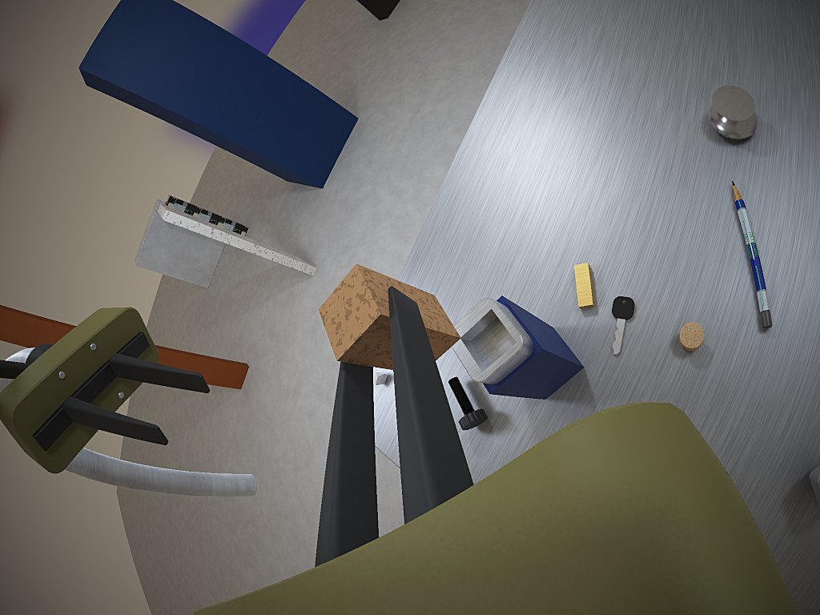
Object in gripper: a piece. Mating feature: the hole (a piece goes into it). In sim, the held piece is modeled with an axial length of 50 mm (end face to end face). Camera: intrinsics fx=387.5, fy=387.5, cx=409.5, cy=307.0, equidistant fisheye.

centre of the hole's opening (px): [487, 340]
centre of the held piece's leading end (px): [427, 334]
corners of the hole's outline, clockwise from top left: [460, 338], [491, 308], [516, 342], [482, 372]
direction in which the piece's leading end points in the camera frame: [0.65, 0.22, 0.73]
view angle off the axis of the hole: 29 degrees
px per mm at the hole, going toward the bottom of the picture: 1.5
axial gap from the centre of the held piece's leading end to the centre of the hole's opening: 78.0 mm
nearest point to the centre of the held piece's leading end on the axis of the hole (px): [413, 313]
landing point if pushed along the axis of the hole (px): [499, 356]
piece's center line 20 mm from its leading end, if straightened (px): [400, 325]
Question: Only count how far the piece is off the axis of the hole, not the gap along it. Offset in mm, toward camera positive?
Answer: 12.7 mm
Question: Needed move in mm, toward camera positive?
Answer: -12.7 mm
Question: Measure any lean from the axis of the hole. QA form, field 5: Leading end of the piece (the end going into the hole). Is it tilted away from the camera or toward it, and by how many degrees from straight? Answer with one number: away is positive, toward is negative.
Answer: -2°
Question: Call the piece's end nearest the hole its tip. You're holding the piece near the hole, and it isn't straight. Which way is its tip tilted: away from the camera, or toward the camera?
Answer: toward
